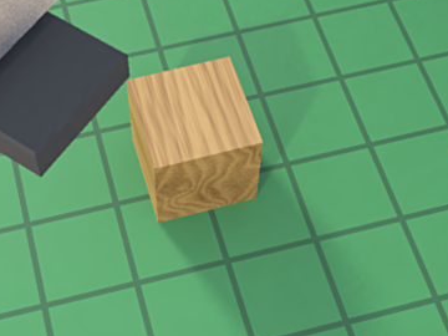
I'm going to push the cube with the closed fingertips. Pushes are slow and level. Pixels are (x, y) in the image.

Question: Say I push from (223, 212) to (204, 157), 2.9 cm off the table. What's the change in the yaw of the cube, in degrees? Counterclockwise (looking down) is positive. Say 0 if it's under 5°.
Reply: 0
